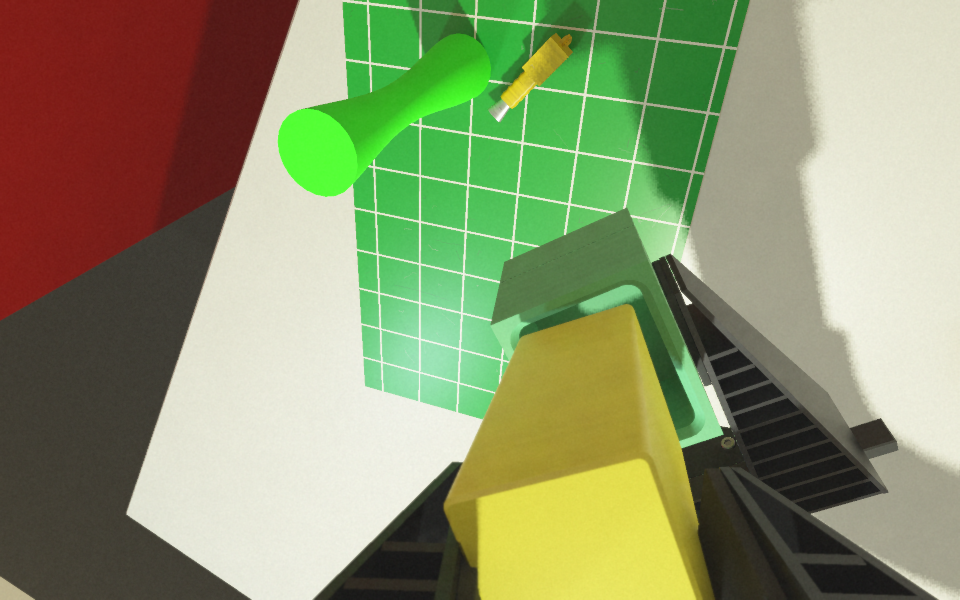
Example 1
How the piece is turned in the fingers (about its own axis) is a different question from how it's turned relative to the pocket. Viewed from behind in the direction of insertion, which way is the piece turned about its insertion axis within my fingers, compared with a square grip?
Anticlockwise

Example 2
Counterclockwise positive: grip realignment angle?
-20.6°

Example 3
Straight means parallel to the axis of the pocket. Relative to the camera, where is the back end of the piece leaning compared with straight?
Toward the camera

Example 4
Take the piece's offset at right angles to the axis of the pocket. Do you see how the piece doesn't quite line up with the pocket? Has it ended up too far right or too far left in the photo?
It's ended up too far left.

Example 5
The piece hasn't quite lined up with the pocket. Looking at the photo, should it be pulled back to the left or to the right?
It should be pulled back to the right.

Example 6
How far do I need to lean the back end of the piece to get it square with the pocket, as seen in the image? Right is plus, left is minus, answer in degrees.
3.4°

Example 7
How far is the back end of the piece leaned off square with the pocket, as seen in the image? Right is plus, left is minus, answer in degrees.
-3.4°

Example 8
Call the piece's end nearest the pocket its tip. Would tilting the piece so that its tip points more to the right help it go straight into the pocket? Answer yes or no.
no

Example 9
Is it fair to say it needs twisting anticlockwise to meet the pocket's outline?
Yes

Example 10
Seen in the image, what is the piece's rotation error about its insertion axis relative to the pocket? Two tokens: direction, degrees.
clockwise 4.6

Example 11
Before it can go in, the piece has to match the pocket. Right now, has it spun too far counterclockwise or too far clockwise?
clockwise
